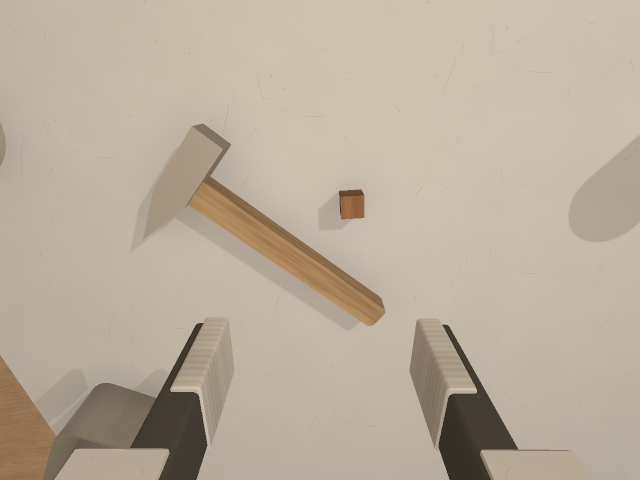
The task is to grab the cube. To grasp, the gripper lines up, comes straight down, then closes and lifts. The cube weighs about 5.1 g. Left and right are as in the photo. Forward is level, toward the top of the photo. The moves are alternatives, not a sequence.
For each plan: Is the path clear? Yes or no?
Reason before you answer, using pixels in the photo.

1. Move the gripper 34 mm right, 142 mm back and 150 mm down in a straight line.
Path of the gripper's tip: (322, 345) to (356, 358)
Height above the table: 199 mm to 49 mm
Nothing is in the way.
Answer: Yes

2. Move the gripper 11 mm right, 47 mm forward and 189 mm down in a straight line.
Path of the gripper's tip: (322, 345) to (333, 148)
Height above the table: 199 mm to 10 mm
Nothing is in the way.
Answer: Yes
